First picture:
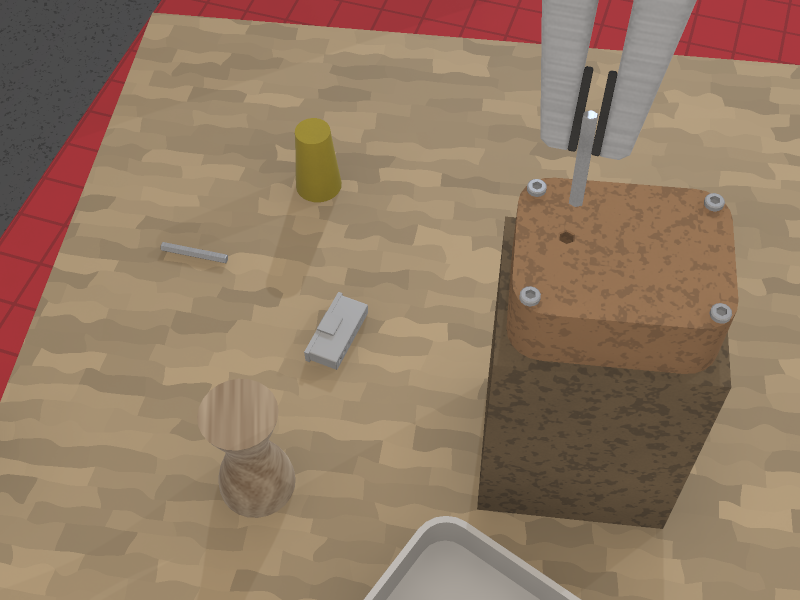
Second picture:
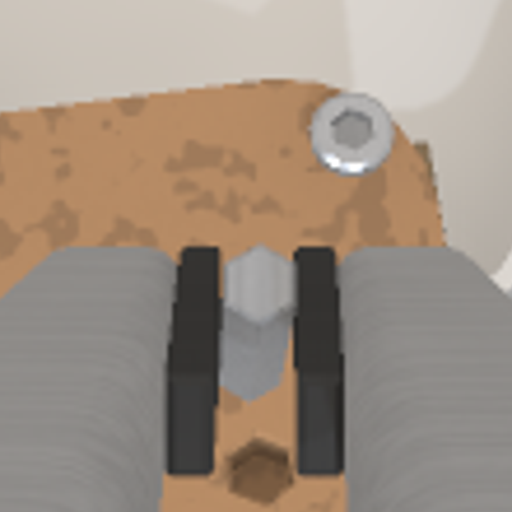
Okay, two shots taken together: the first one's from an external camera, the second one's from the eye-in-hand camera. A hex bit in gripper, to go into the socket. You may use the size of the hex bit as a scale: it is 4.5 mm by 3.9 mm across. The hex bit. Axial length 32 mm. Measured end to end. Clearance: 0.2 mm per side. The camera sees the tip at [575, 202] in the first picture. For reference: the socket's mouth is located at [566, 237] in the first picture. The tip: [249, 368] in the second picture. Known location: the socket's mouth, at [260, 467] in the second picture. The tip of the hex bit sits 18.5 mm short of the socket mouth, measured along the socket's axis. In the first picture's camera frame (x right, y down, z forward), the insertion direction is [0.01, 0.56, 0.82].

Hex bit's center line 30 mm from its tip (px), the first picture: [590, 119]
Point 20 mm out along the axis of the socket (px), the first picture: [574, 194]
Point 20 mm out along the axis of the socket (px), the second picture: [262, 386]
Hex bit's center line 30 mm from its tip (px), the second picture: [259, 288]
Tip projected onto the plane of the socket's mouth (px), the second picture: [249, 444]
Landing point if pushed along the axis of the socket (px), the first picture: [568, 241]
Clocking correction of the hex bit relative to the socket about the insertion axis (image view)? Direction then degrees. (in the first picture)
CCW 8 deg
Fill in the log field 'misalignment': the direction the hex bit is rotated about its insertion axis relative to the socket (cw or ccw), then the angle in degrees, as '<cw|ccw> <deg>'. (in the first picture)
cw 8
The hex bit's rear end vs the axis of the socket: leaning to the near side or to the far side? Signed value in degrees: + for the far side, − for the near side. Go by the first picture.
9
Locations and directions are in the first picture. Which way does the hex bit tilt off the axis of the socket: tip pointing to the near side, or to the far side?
Near side
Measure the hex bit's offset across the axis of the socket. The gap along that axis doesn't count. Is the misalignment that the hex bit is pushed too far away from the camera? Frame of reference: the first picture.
No
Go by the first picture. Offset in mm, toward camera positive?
2 mm
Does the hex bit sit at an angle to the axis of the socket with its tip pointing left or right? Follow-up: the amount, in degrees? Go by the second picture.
Left, 1 degree
